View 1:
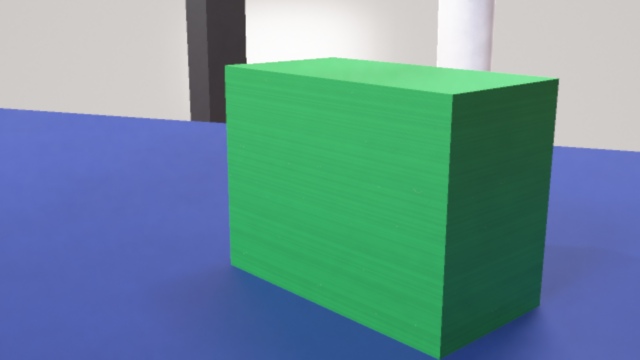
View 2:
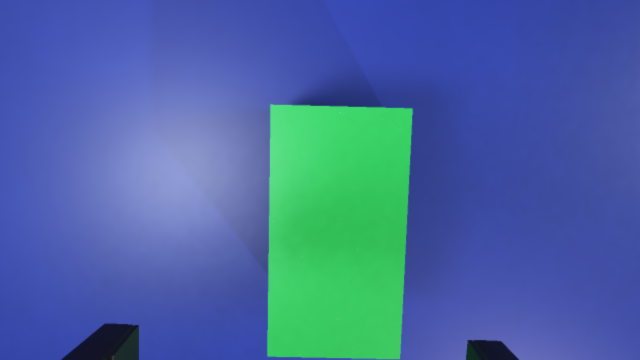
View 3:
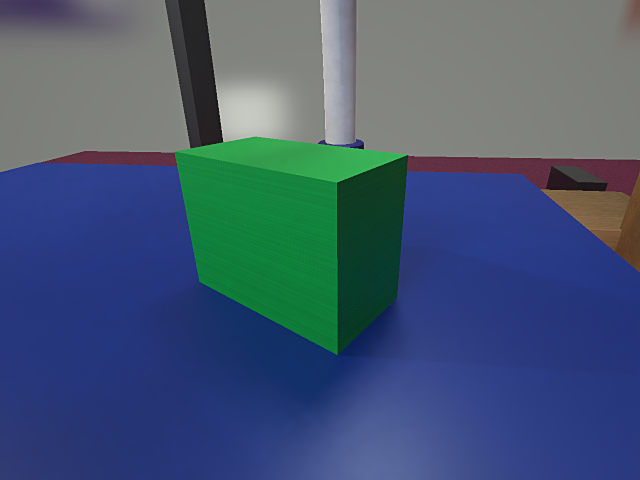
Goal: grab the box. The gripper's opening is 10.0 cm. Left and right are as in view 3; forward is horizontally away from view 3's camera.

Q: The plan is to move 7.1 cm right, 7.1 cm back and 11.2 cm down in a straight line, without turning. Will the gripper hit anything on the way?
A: No.
